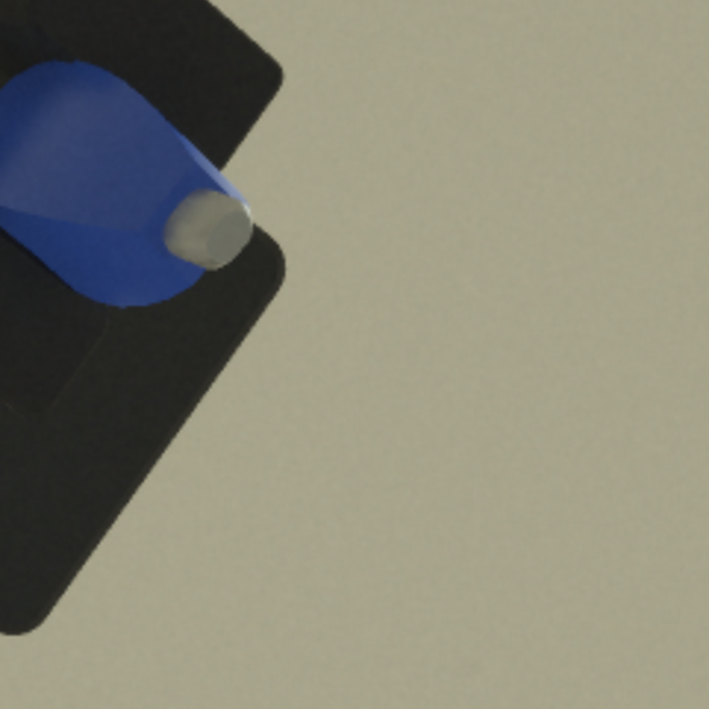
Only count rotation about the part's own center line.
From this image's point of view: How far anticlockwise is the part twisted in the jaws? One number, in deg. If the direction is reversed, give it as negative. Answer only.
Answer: -4
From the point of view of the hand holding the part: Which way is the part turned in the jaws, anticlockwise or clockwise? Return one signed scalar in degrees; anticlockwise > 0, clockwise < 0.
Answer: 4
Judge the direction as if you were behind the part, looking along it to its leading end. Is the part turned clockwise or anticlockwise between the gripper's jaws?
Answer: Anticlockwise
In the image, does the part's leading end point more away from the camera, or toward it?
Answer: Toward
